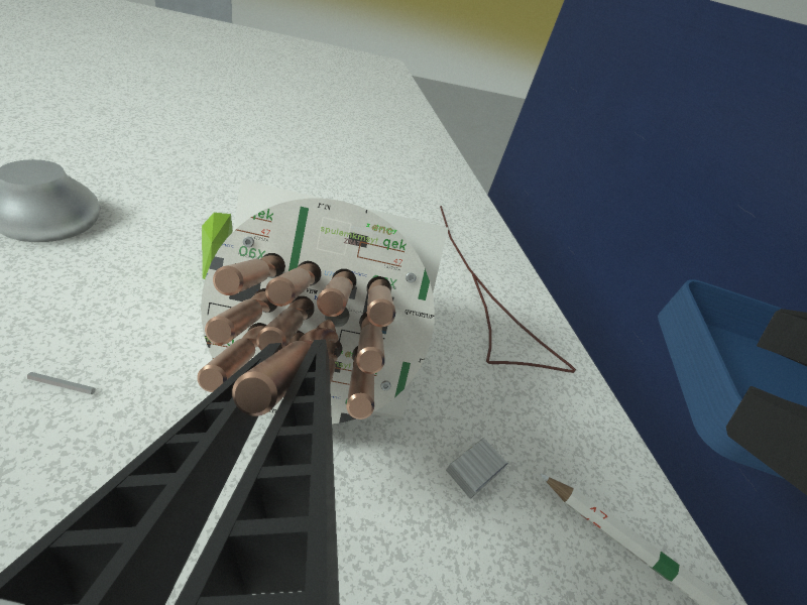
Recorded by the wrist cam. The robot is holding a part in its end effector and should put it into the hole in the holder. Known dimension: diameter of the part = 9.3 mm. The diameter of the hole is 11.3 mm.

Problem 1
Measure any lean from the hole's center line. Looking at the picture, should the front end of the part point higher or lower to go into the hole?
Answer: higher
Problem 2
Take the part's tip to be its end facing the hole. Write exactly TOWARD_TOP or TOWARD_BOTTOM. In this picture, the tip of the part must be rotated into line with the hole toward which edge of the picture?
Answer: TOWARD_TOP
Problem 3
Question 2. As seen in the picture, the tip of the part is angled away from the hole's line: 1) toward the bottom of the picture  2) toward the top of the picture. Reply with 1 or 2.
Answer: 1
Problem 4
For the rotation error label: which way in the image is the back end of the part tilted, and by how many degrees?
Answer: Left, 5.5°
